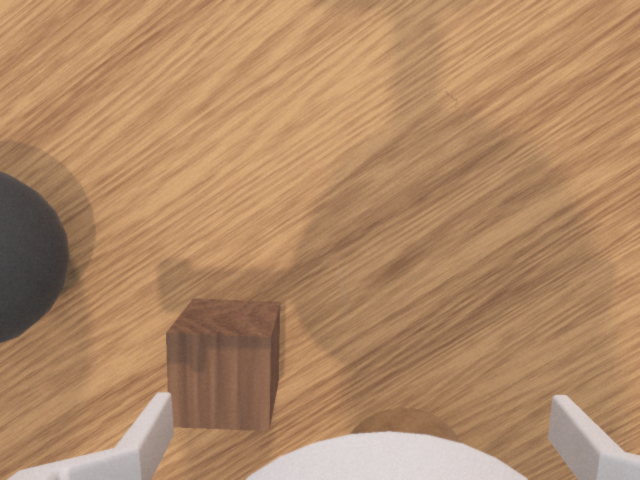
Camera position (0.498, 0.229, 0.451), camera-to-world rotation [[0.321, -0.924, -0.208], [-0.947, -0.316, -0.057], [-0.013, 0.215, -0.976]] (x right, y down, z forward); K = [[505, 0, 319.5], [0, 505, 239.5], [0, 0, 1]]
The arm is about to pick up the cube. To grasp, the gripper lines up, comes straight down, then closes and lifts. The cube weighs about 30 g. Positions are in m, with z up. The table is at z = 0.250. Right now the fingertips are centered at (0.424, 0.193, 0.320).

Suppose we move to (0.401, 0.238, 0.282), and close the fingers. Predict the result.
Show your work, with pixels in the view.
Open fingertips: (68, 374) and (365, 375)
Their height above the table: 0.032 m
Way in: clear.
The fingers overlap it by 0.005 m from their tips.
Width at the pads: 0.036 m
Once gripped, the pads press on it head-on.
Weight: about 30 g
Center of mass: (228, 360), 0.001 m horizontally from the middle of where it's gripped
The pads can hold that.
Answer: It's held firmly, and lifts cleanly.
